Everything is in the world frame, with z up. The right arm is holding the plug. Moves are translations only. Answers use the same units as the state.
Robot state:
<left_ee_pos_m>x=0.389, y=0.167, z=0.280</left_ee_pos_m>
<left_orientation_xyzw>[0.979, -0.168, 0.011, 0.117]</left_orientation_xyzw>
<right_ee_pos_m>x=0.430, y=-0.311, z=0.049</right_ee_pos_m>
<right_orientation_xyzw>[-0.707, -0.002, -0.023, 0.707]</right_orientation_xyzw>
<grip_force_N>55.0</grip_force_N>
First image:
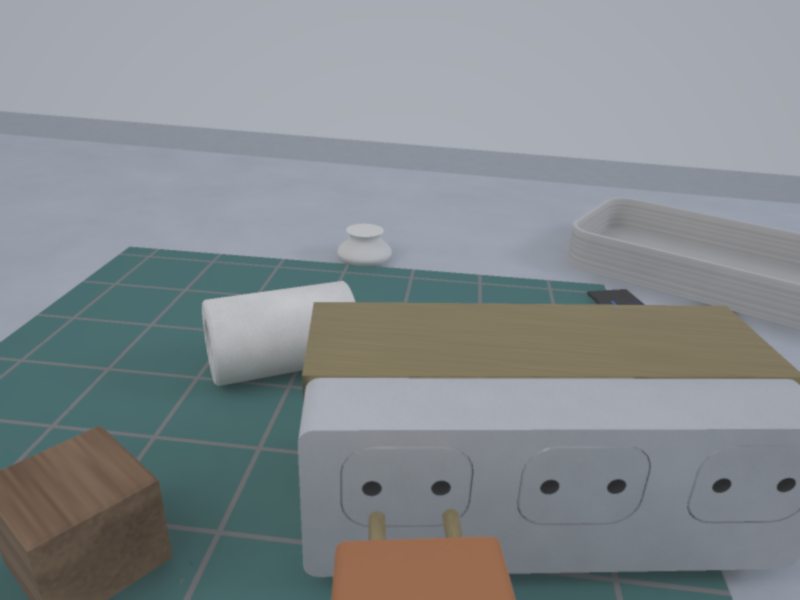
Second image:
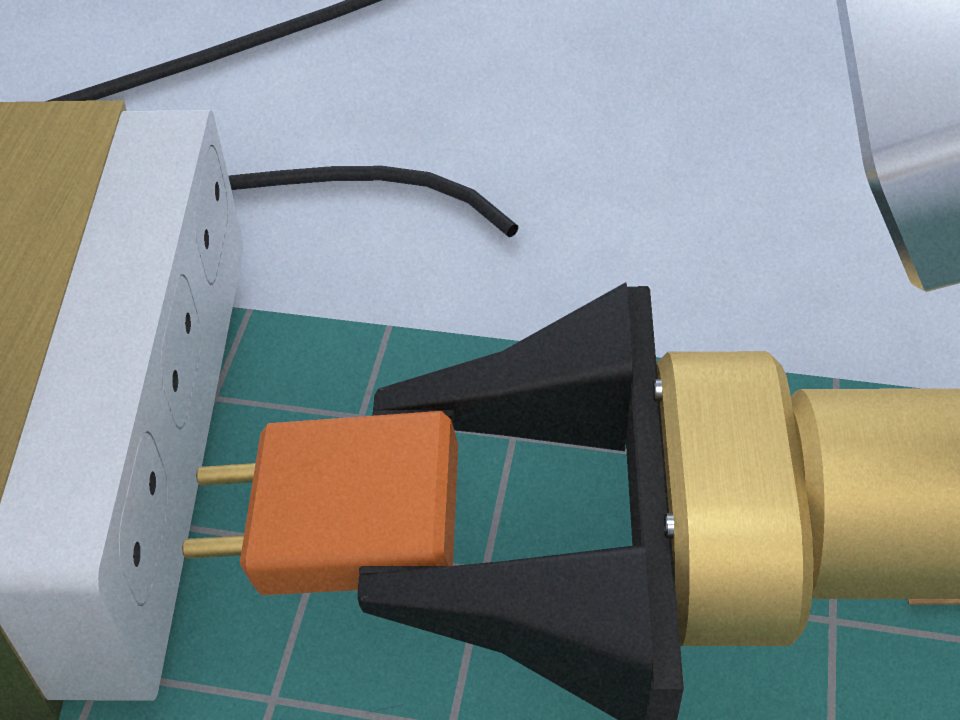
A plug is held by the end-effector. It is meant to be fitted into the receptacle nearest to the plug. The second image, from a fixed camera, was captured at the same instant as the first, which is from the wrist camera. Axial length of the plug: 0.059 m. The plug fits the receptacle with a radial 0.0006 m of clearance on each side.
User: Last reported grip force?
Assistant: 55.0 N
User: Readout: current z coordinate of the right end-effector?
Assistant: 0.049 m
